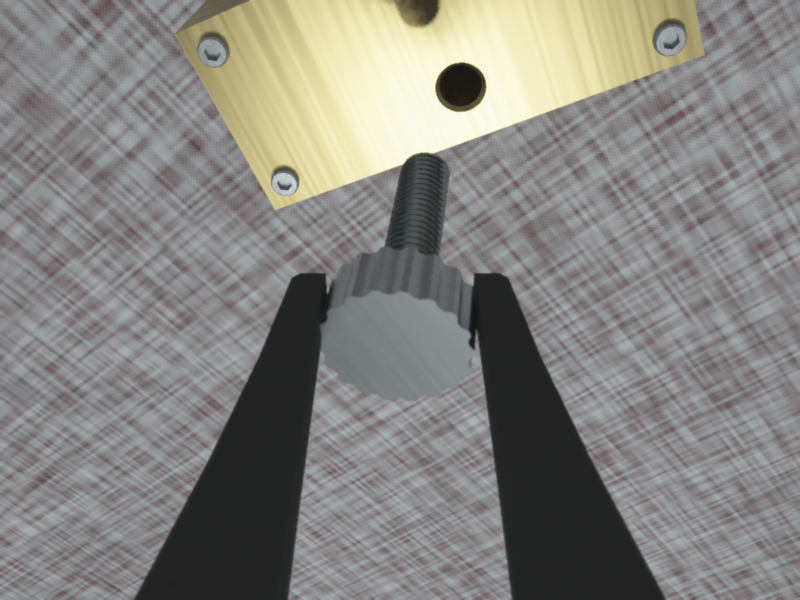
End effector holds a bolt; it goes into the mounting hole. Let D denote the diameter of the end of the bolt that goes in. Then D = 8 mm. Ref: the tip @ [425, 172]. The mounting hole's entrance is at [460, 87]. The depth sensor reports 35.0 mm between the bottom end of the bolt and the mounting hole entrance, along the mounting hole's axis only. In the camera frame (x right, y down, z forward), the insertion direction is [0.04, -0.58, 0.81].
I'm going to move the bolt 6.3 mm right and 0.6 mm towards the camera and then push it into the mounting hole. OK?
Not yet. Swing the bolt's back end 5° right and 7° towards the camera, pivoting on its tip. Then make that move, and guide it straight in.

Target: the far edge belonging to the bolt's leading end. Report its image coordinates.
[426, 192]

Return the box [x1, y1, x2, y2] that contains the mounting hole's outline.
[439, 66, 482, 108]

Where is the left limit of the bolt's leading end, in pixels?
[401, 171]

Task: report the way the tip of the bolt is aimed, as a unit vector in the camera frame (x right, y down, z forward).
[0.12, -0.67, 0.73]

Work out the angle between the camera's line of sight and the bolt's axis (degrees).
34°

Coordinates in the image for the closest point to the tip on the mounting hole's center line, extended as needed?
[465, 167]

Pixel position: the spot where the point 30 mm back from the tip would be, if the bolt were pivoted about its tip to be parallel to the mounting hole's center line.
[421, 278]

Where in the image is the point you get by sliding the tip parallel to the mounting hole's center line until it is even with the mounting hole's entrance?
[428, 91]
